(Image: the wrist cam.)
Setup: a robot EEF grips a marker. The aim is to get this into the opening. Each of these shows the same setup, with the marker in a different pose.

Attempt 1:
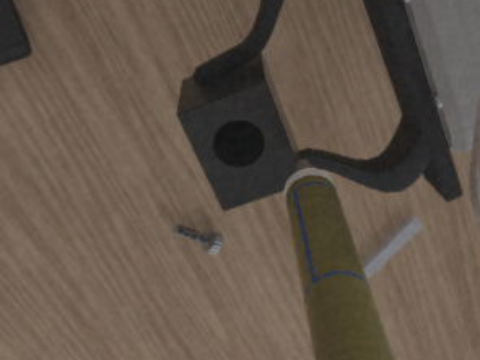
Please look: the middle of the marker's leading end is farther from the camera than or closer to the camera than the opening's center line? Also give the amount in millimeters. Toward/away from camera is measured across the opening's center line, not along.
6.9 mm farther
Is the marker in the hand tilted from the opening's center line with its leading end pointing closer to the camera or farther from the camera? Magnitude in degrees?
2 degrees farther
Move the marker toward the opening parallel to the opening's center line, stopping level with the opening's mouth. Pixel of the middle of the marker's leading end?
[300, 156]

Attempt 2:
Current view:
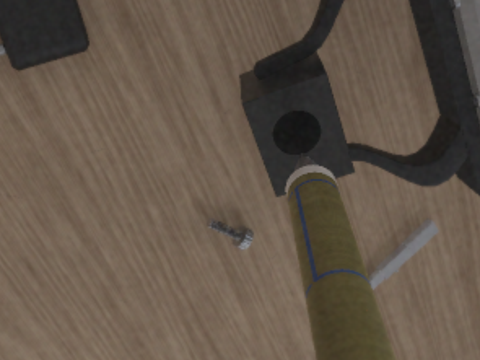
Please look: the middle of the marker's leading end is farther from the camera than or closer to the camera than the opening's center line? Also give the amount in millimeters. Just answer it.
0.1 mm farther
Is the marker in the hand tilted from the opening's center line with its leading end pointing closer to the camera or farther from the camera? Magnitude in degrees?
0 degrees
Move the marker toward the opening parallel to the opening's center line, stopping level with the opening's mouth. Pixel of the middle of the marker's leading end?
[296, 133]

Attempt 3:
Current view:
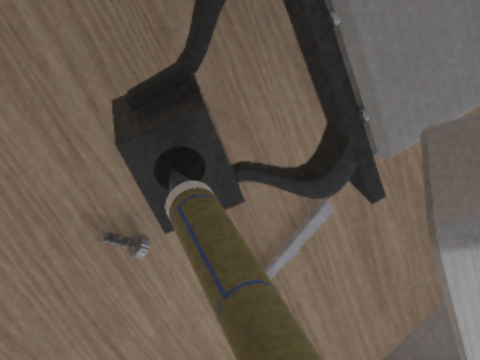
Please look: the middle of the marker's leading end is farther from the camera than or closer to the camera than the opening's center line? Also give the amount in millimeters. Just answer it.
0.2 mm farther
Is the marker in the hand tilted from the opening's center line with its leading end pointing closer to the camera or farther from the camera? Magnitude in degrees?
6 degrees farther
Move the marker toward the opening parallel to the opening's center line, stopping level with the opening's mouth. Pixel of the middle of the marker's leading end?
[172, 171]

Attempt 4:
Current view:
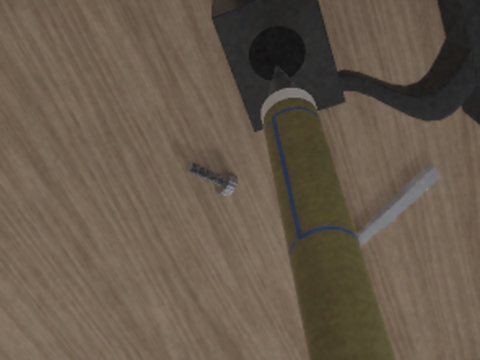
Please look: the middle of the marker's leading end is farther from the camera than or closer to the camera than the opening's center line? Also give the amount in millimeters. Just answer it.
2.2 mm farther
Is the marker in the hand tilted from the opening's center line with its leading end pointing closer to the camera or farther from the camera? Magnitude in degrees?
9 degrees closer
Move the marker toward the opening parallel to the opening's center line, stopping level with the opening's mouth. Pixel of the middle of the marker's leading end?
[276, 62]

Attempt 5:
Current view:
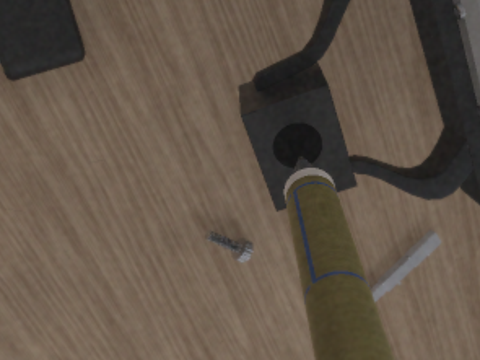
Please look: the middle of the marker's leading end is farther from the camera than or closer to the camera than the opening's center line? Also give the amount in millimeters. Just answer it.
0.0 mm
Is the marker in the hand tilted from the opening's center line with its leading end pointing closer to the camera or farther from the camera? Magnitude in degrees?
0 degrees
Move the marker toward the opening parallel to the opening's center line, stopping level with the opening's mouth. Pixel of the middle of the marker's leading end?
[297, 146]

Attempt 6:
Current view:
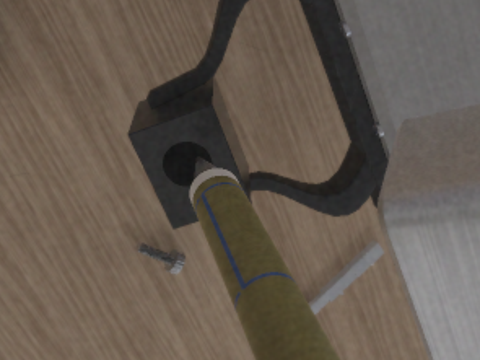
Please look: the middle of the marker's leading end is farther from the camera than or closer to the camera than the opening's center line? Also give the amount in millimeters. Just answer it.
5.8 mm closer
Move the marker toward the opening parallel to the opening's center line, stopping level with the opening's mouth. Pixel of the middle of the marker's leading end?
[199, 148]

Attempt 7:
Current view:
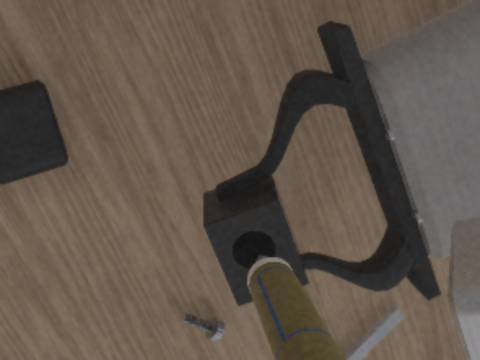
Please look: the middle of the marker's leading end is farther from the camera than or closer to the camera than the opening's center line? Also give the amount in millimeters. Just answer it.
7.6 mm closer
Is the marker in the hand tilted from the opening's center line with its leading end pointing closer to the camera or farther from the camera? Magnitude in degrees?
10 degrees farther
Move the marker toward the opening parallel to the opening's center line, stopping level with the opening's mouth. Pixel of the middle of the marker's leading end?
[255, 230]
